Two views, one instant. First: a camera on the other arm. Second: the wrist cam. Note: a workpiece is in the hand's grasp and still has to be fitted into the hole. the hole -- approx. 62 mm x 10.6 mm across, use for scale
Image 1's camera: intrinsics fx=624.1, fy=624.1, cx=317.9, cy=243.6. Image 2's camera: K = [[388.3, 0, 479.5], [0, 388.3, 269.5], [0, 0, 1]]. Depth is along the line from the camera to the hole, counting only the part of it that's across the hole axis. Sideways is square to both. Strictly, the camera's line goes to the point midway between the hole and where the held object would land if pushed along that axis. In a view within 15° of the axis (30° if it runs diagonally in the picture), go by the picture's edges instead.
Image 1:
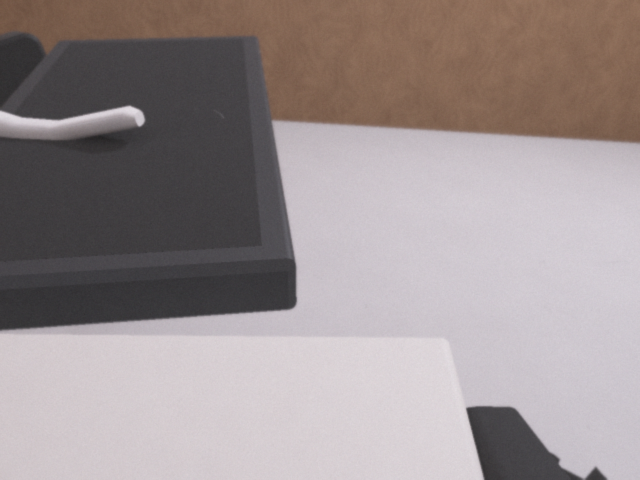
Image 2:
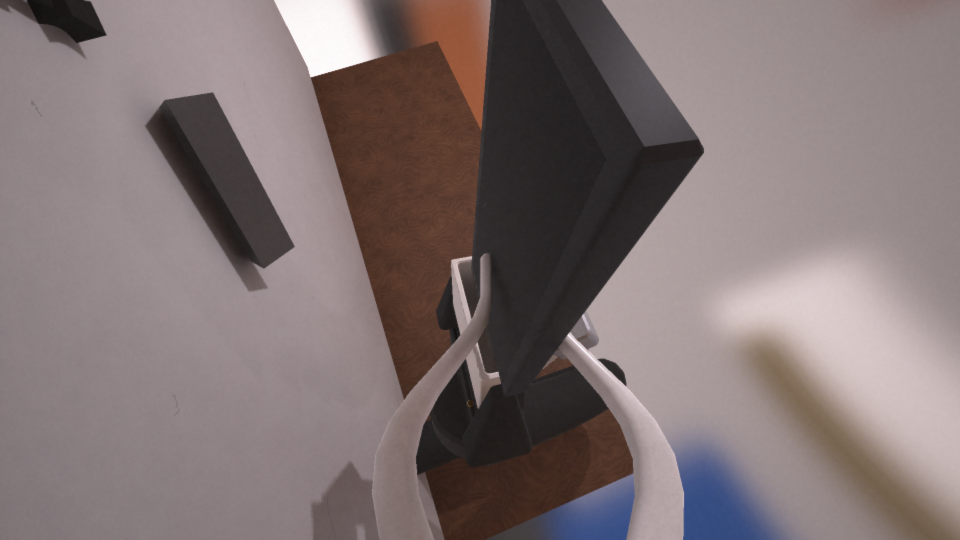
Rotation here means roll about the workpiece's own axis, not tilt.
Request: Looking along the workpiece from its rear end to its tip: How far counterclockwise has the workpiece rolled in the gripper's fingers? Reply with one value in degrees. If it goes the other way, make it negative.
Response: 13.4
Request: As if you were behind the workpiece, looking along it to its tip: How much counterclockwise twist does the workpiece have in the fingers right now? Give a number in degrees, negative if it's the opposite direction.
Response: 13.4
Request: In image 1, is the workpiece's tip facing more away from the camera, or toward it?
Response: toward
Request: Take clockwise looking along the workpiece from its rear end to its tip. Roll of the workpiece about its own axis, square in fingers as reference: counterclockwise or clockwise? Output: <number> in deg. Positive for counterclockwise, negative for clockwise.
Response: 13.4
